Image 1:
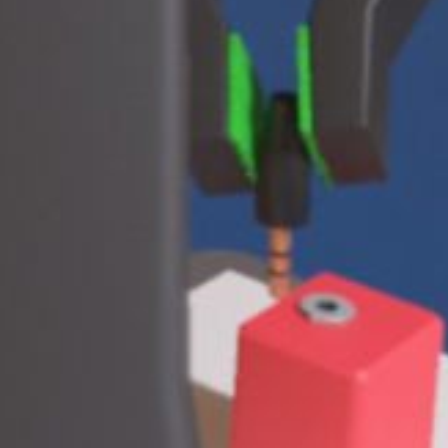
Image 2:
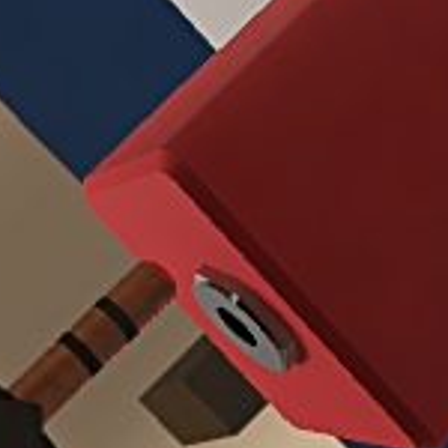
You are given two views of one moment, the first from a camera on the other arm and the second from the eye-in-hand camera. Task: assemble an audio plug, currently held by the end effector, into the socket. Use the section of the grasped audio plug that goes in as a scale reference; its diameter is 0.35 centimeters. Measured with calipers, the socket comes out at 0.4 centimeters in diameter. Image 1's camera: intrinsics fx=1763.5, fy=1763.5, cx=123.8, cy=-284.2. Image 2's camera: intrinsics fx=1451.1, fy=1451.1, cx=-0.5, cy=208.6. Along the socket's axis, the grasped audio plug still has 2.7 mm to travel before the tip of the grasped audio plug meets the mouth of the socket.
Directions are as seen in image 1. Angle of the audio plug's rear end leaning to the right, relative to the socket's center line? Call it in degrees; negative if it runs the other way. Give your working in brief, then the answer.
Tip at (277, 296)
30 mm back along its center line: (285, 126)
If it were straight, that would be at (289, 126)
The difference has a component of 3.8 px to the left
At about 6.05 px/mm, that's 3.8 / 6.05 = 0.6 mm
Its rear end leans asin(0.6 / 30) = 1° that way, so its tip points to the right
Answer: -1
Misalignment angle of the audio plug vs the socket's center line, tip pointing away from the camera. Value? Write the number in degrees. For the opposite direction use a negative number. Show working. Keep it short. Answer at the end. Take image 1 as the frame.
If it were straight, the audio plug would be seen about 64° from end-on
It's seen about 64° from end-on
Its rear end leans 64 - 64 = 0°
Answer: 0
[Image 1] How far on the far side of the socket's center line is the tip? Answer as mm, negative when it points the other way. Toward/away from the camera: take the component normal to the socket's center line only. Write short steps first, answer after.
Image 1: tip at (277, 296), socket at (327, 306)
Image 2: tip at (163, 273), socket at (237, 326)
Let g be the gap along the axis, d the offset away from image 1's camera, and s the offset to the right in image 1
s ≈ -8.4 mm
In image 1 it looks 0.7 mm out along the axis: 0.9 g + 0.44 d + 0.01 s = 0.7
In image 2 it looks -6.1 mm across the axis (right is positive): 0.96 d + 0.29 s = -6.1
Solving: g = 2.7 mm, d = -3.8 mm
Answer: -3.8
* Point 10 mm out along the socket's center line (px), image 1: (331, 250)
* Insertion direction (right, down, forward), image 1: [-0.05, 0.99, 0.14]
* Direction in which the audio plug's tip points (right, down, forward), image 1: [-0.03, 0.99, 0.15]
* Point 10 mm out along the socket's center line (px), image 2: (142, 422)
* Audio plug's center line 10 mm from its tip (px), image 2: (59, 373)
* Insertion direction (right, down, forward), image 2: [0.71, -0.68, 0.18]
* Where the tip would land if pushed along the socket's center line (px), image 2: (190, 247)
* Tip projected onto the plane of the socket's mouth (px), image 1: (276, 311)
